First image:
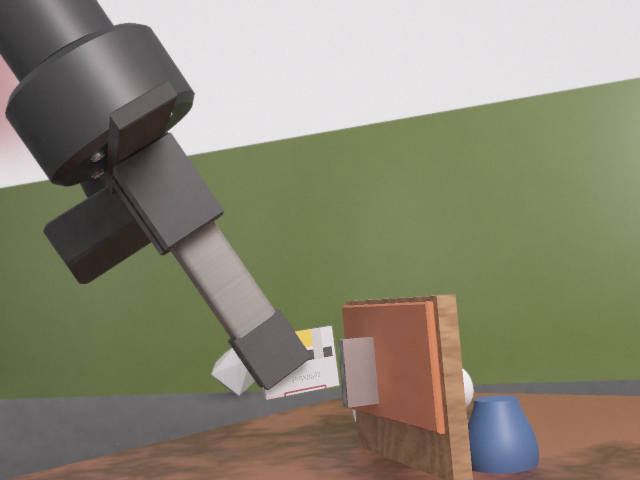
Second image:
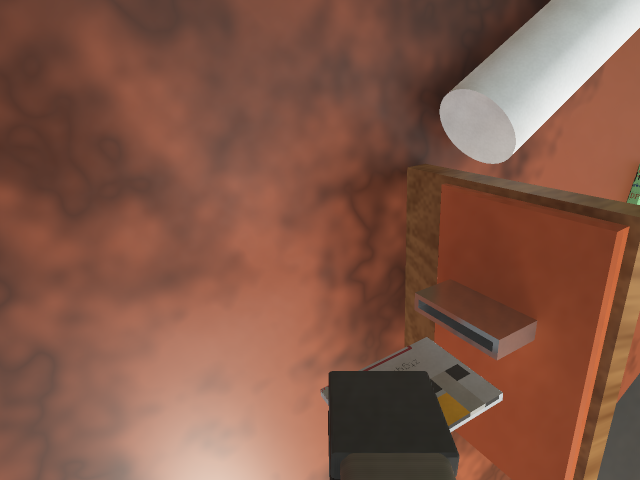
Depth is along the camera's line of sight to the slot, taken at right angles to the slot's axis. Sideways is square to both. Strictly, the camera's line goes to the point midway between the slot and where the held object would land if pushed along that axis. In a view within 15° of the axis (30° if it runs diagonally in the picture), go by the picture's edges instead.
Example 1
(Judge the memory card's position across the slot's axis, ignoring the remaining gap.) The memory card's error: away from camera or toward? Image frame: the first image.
Toward the camera.
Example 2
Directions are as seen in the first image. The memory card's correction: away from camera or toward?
Away from the camera.
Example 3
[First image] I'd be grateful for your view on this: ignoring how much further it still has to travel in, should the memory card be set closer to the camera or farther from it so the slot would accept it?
farther
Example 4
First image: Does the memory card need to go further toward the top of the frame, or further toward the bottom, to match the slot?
Further toward the bottom
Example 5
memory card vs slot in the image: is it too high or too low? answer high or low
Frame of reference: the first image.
high
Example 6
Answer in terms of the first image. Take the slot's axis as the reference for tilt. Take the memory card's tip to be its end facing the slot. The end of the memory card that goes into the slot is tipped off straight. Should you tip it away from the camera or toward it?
toward
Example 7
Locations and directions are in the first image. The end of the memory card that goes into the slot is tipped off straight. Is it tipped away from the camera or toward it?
away
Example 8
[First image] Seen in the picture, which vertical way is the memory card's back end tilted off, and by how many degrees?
Down, 3°
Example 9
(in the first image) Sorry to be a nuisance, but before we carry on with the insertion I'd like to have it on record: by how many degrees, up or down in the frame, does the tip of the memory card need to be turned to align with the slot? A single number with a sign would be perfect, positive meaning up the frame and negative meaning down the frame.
-3°
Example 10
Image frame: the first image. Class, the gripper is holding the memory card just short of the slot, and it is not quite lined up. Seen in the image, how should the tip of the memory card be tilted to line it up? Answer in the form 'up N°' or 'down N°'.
down 3°
